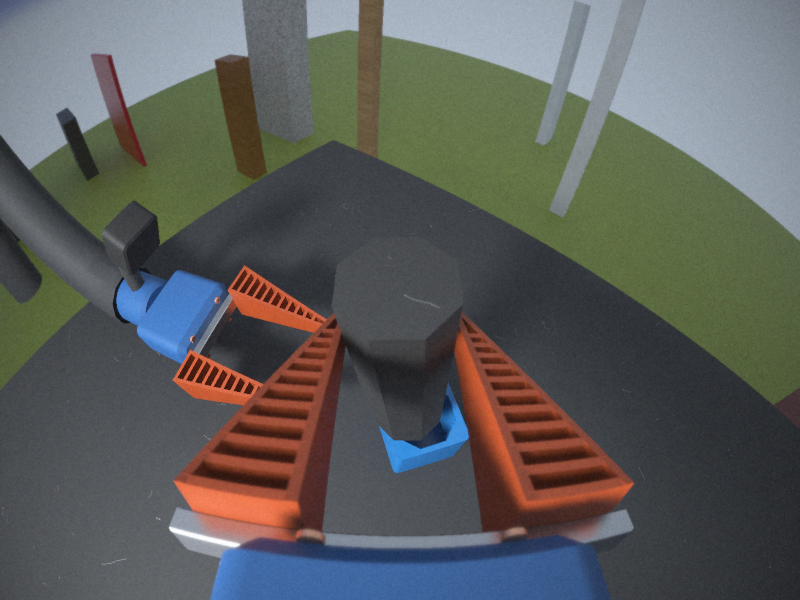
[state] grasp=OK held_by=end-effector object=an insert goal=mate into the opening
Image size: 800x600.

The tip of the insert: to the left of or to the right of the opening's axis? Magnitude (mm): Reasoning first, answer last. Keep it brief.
Bottom at (407, 410), opening at (422, 415)
Gap along the axis ≈ 6.1 mm
Pushed straight in, it lands at (406, 413)
Its miss has a component of 16.1 px to the left
Scale that way ≈ 1.61 px/mm
Offset = 16.1 / 1.61 = 10.0 mm
Answer: Left, 10.0 mm
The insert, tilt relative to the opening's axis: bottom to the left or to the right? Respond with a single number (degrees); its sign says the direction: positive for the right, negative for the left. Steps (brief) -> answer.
Bottom at (407, 410)
50 mm back along its center line: (405, 379)
If it were straight, that would be at (416, 375)
The difference has a component of 9.0 px to the left
At about 2.07 px/mm, that's 9.0 / 2.07 = 4.3 mm
Its back end leans asin(4.3 / 50) = 5° that way, so its bottom points to the right
Answer: 5
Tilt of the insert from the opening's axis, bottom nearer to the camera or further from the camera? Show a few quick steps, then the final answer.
Bottom at (407, 410)
50 mm back along its center line: (405, 379)
If it were straight, that would be at (416, 375)
The difference has a component of 7.4 px nearer to the camera
At about 1.86 px/mm, that's 7.4 / 1.86 = 4.0 mm
Its back end leans asin(4.0 / 50) = 5° that way, so its bottom points further from the camera
Answer: Further
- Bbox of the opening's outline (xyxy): [390, 386, 454, 446]
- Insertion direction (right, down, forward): [-0.06, 0.60, 0.79]
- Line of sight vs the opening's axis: 20°
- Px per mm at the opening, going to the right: 1.6
